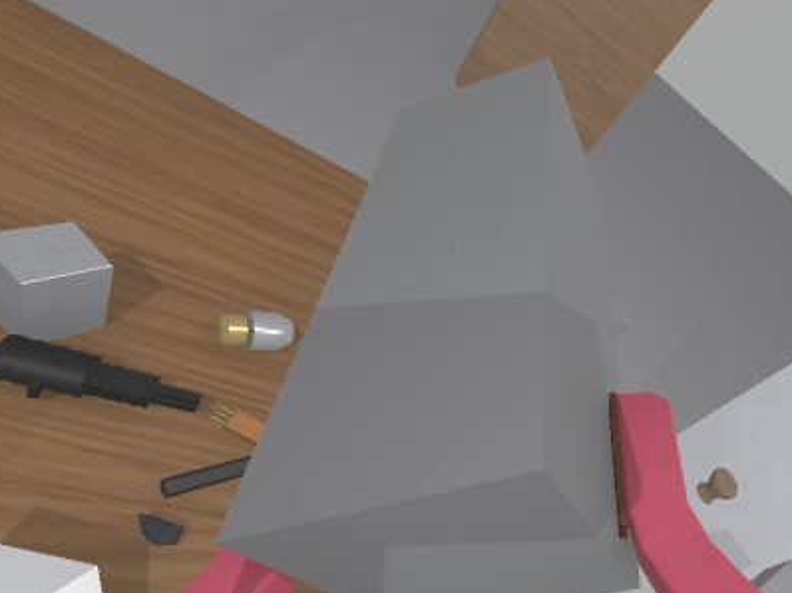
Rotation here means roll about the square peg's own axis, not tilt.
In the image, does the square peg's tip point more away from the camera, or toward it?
Away

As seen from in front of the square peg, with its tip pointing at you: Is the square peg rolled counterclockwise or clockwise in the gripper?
Clockwise

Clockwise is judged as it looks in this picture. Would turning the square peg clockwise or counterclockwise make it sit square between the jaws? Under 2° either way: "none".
Clockwise

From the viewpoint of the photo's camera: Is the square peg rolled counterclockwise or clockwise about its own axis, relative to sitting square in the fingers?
Counterclockwise
